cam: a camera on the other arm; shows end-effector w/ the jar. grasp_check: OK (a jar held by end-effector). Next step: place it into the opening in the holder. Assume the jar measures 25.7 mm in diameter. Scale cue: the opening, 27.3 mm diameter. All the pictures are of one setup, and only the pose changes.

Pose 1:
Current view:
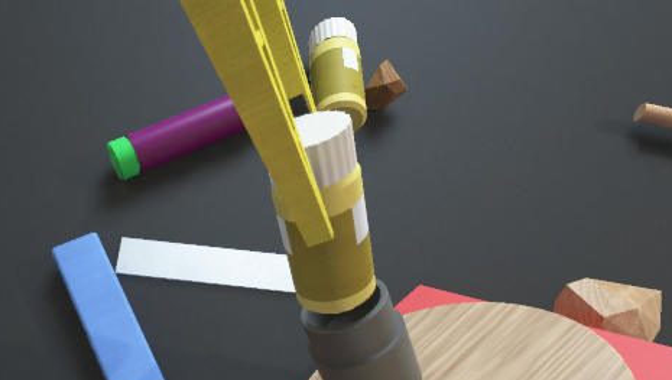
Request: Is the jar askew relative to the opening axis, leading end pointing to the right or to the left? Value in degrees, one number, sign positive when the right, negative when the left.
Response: -9

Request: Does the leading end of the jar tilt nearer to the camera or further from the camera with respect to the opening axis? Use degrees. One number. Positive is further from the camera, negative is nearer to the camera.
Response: +4

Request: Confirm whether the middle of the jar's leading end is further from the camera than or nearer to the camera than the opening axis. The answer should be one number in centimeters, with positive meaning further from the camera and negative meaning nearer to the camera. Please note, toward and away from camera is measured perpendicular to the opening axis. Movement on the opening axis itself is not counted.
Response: -0.77
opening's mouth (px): (342, 303)

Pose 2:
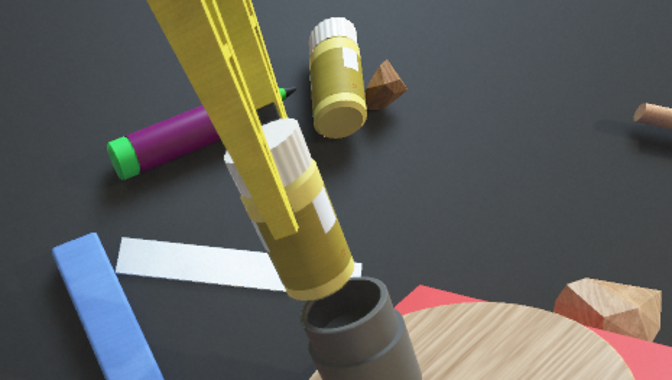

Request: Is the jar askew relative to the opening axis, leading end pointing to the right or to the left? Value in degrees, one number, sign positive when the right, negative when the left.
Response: +1

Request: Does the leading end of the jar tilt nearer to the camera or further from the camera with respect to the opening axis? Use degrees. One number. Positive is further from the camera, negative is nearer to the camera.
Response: +2

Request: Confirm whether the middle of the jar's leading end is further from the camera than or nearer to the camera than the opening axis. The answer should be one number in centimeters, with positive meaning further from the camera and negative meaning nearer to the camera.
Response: +0.78
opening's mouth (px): (342, 303)

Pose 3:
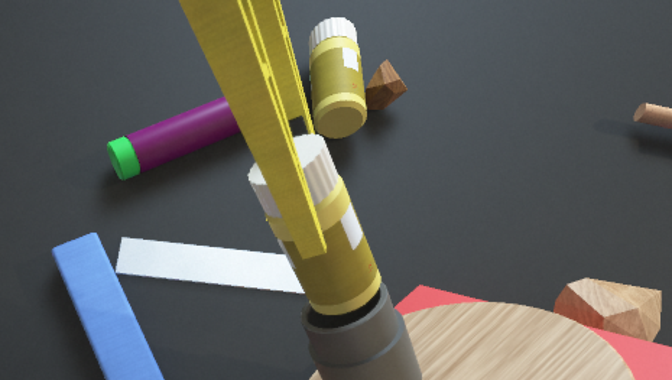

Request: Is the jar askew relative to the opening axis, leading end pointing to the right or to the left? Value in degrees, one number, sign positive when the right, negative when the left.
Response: +2

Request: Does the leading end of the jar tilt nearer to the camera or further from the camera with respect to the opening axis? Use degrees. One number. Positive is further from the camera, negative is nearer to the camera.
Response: +5

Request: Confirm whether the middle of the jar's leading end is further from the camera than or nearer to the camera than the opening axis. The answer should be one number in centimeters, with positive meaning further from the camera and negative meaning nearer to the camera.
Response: +0.33
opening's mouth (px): (342, 303)

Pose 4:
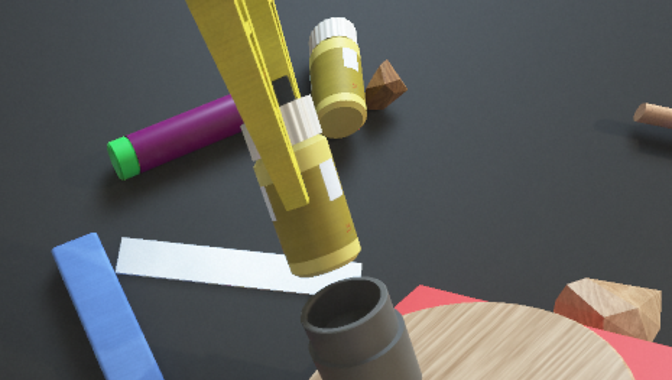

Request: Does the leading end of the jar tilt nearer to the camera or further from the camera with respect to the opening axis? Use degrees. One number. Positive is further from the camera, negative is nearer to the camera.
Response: -16

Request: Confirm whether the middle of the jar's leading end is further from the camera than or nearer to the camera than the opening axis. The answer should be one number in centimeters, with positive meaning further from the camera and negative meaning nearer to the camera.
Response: +1.13
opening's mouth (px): (342, 303)

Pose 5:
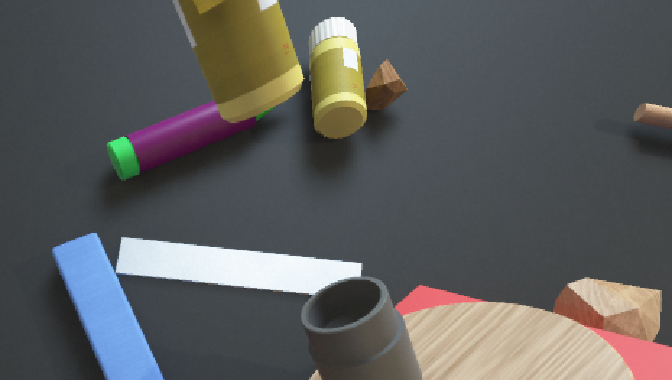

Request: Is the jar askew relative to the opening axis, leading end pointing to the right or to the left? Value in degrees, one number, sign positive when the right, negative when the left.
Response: -1

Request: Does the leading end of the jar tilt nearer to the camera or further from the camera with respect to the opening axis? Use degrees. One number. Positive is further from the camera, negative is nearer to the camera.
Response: -5

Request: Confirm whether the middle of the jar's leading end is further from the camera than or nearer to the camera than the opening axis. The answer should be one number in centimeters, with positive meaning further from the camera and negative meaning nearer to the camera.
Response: +0.64
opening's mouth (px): (342, 303)
